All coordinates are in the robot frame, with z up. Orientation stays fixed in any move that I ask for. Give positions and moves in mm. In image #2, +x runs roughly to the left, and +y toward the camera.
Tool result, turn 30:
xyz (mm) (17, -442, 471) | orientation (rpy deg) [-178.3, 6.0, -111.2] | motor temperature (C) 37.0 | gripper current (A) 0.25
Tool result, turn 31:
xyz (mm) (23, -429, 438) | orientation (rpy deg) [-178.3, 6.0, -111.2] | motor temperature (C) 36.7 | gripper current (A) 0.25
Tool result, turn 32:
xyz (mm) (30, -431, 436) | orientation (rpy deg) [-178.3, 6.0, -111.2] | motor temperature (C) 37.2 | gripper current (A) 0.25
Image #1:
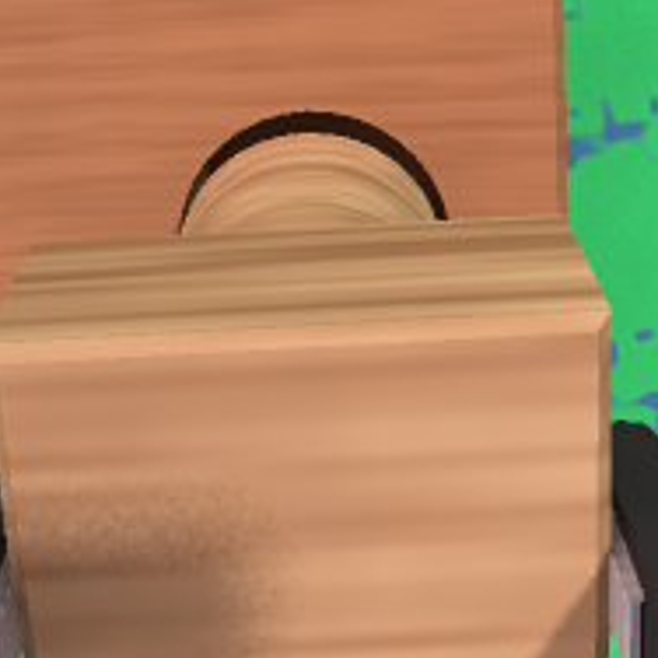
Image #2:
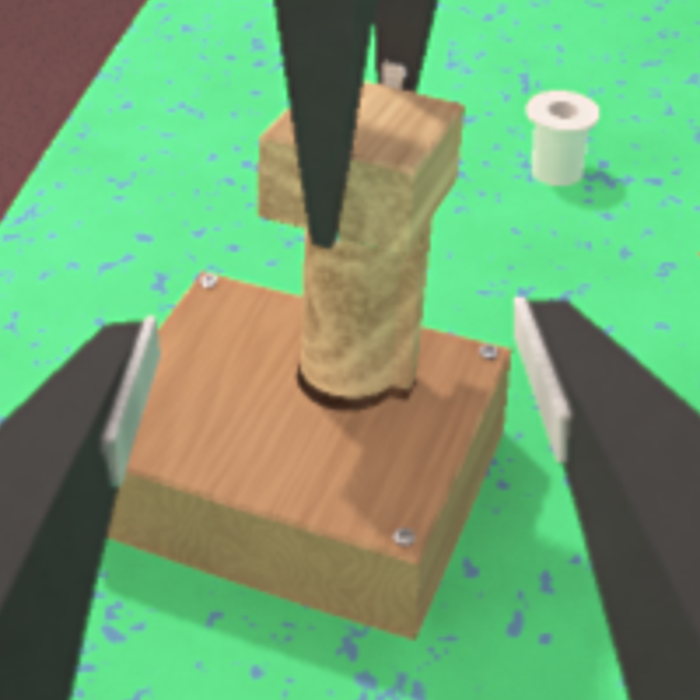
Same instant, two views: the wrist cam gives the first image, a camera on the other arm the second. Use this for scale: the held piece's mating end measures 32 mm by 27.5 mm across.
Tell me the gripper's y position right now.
-431 mm

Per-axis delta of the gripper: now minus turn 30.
(13, 11, -35)

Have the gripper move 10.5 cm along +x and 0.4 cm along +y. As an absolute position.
(135, -427, 436)

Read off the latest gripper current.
0.25 A
